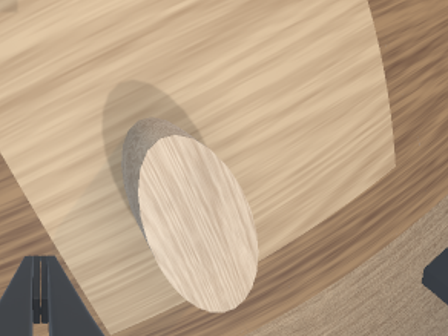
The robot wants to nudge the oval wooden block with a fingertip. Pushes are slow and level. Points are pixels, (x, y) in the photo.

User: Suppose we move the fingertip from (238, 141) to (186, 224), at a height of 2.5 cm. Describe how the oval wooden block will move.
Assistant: It slides, and turns counterclockwise by about 15° (seen from above).
